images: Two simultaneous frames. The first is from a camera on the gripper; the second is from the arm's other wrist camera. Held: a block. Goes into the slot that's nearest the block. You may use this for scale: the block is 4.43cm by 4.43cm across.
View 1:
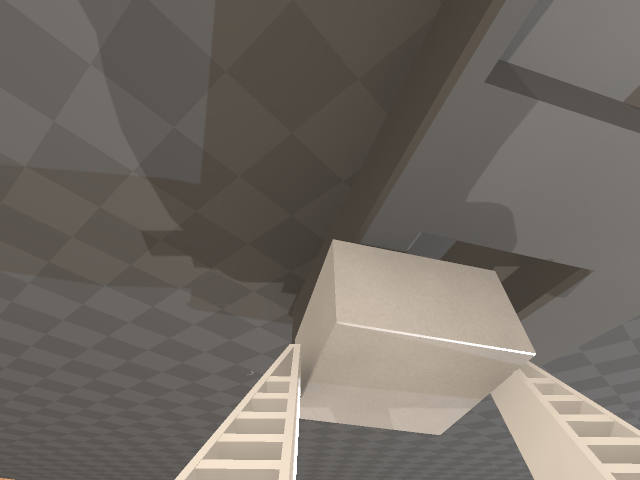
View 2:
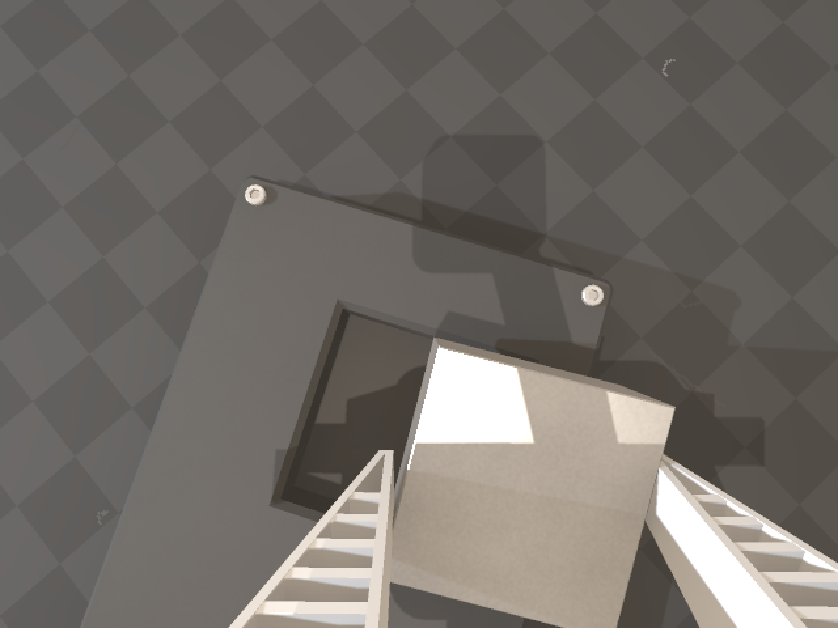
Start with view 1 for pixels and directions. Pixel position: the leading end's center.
[384, 307]
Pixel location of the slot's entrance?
[454, 304]
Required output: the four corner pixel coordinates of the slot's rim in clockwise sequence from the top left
[423, 238], [584, 273], [476, 348], [351, 328]
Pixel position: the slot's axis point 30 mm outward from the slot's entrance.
[483, 407]
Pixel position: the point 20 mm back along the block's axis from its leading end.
[395, 371]
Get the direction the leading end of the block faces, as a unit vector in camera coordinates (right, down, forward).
[0.01, -0.65, 0.76]
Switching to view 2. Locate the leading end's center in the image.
[502, 452]
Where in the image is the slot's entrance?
[406, 432]
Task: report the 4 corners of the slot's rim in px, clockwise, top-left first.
[341, 307], [530, 365], [474, 565], [278, 501]
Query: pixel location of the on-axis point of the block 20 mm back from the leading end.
[520, 484]
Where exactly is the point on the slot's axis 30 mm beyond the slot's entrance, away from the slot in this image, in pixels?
[403, 453]
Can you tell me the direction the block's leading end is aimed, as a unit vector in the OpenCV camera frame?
[0.01, -0.01, 1.00]
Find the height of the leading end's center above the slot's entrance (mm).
3.8 mm
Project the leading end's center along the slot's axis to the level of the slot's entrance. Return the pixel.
[499, 449]
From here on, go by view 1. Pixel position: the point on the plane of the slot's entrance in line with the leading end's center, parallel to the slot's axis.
[383, 296]
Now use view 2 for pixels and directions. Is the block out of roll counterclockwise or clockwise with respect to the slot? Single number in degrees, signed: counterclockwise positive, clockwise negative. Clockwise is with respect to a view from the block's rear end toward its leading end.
+2.6
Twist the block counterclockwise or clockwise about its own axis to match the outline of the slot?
Clockwise
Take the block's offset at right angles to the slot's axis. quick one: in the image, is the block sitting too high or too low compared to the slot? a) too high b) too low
b
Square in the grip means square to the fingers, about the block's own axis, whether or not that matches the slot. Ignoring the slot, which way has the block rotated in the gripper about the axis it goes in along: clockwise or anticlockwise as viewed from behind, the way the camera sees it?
clockwise
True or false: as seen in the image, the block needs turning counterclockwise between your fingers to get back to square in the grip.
True
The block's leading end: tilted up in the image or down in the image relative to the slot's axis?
Up
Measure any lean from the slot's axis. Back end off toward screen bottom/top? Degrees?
Toward screen bottom, 7.6°
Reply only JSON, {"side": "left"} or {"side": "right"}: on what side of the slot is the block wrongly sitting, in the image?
{"side": "right"}
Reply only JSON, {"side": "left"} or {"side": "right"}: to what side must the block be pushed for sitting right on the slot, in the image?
{"side": "left"}
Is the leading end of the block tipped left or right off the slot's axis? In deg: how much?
Right, 0.1°
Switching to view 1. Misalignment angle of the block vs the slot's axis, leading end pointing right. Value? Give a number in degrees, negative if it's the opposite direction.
-2.4
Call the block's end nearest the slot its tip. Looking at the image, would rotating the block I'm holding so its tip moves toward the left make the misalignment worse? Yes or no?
Yes
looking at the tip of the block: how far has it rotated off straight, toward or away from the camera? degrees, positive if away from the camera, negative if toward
+7.2°
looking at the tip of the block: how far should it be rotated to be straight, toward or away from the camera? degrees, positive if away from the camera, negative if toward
-7.2°
